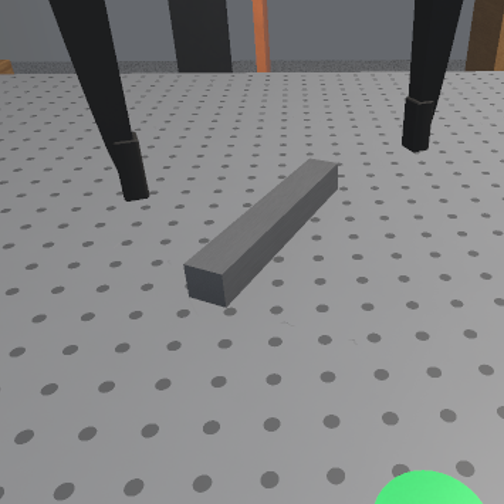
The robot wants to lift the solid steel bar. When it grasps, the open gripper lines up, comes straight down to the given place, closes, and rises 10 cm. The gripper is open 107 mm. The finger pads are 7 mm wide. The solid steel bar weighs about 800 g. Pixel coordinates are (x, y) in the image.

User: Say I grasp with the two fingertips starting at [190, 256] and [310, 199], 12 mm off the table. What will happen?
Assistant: A finger hits the solid steel bar on the way in.
